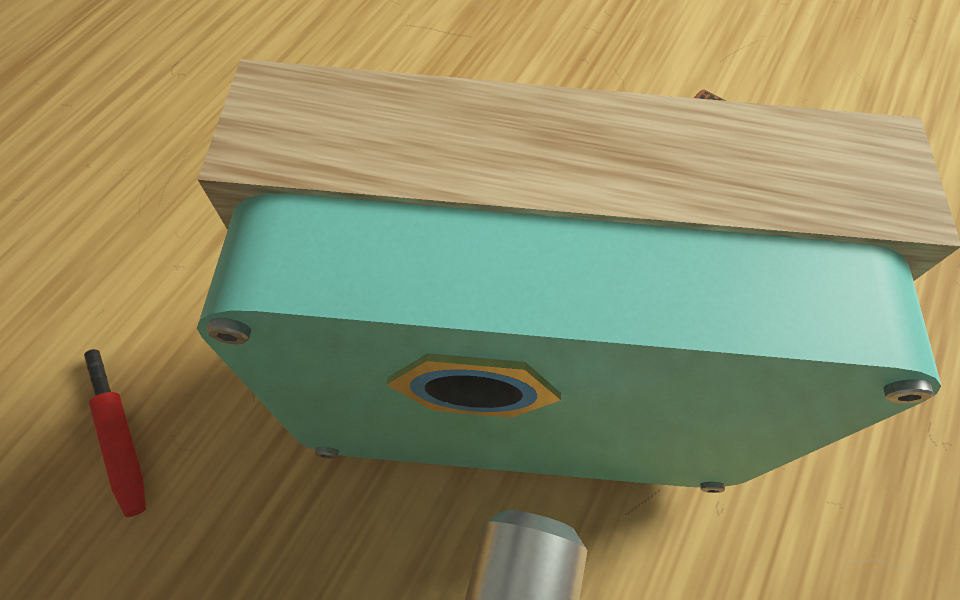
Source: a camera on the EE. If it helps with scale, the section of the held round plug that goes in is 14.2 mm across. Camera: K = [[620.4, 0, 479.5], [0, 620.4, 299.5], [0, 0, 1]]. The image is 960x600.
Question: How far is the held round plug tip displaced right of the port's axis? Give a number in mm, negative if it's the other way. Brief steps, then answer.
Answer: Tip at (537, 521), port at (473, 392)
Gap along the axis ≈ 17.2 mm
Pushed straight in, it lands at (542, 399)
Its miss has a component of 69.2 px right
Scale that way ≈ 6.75 px/mm
Offset = 69.2 / 6.75 = 10.3 mm
So: 10.3

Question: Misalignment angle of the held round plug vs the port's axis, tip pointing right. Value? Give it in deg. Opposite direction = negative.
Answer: 10

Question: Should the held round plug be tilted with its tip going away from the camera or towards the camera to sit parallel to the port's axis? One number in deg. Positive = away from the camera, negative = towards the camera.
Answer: -1

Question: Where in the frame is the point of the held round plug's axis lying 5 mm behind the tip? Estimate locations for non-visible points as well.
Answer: (530, 559)

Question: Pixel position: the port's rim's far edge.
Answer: (474, 407)

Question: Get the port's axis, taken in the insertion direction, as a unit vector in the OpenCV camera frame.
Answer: [0.08, -0.89, 0.45]

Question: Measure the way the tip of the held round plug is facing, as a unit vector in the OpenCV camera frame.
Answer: [0.25, -0.86, 0.44]

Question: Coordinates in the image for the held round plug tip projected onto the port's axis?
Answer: (462, 514)

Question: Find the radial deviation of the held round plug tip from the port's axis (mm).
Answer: 10.3 mm
